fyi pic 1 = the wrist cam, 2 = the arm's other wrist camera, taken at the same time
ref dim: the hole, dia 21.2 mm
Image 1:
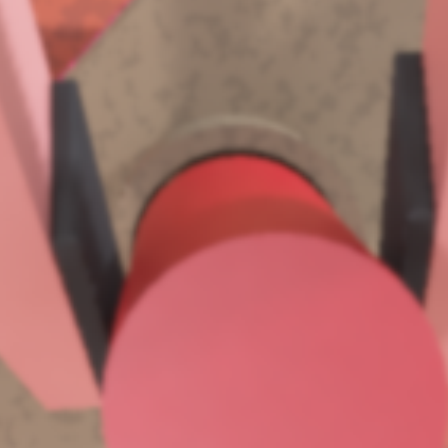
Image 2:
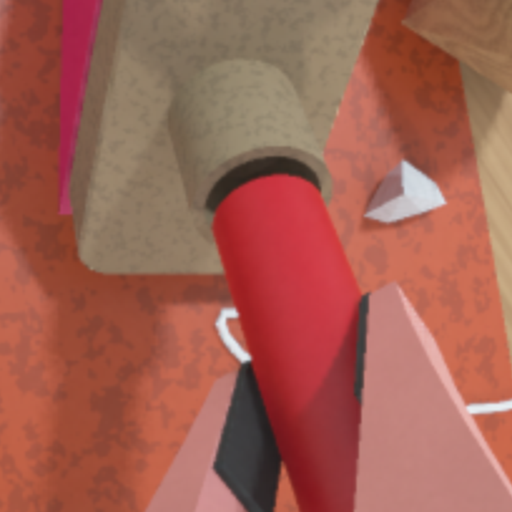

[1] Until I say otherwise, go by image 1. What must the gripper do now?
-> It's lined up and straight, so push it straight in.
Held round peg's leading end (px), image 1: [236, 263]
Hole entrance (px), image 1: [236, 257]
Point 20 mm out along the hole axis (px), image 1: [243, 284]
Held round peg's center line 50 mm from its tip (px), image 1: [260, 353]
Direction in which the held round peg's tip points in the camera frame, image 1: [0.05, -0.26, 0.96]
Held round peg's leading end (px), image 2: [268, 218]
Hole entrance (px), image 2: [263, 201]
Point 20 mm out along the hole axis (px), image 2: [292, 285]
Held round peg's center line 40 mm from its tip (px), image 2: [335, 404]
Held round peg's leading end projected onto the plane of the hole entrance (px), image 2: [262, 202]
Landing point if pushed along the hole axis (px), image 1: [235, 258]
